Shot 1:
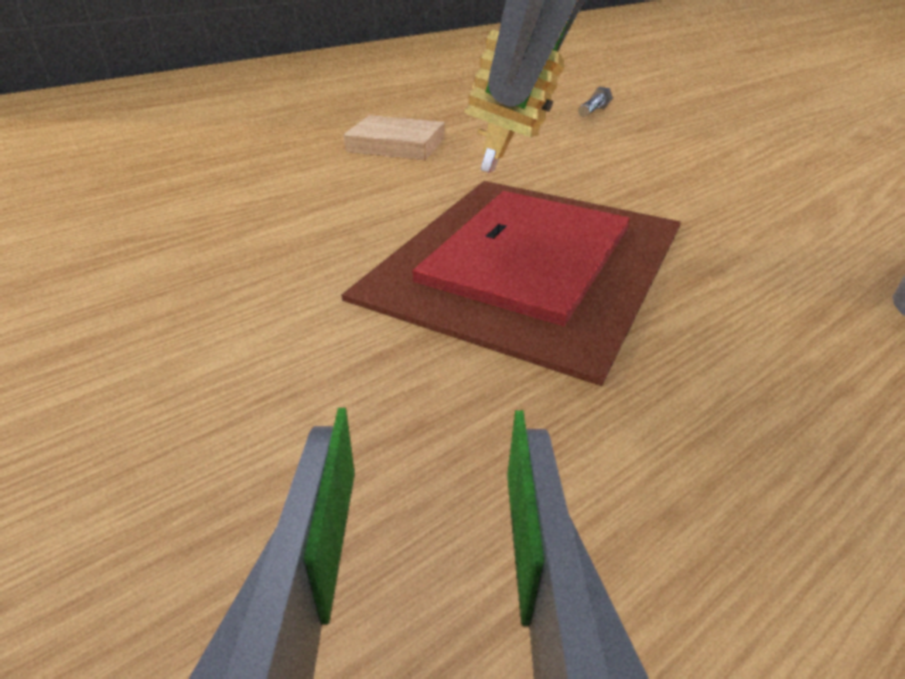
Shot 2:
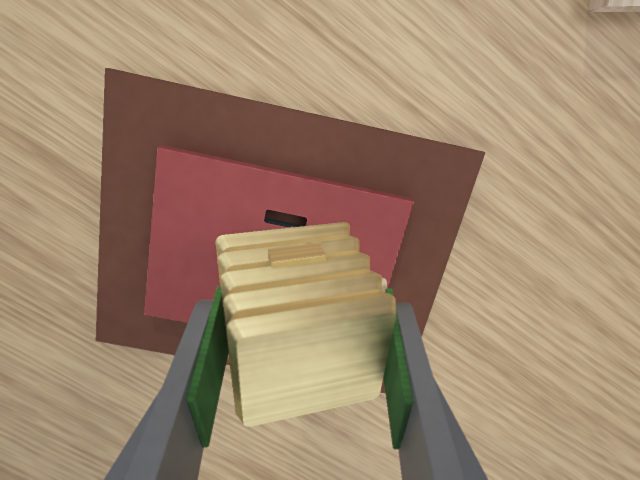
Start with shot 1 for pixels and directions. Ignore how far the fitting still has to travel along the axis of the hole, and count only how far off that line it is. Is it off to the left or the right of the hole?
left
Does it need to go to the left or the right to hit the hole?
right
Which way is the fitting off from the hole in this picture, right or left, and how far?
Left, 5.5 mm
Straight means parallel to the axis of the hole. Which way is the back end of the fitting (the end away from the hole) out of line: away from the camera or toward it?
Away from the camera
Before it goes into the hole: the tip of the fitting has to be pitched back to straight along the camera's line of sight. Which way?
Away from the lens
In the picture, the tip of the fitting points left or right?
left
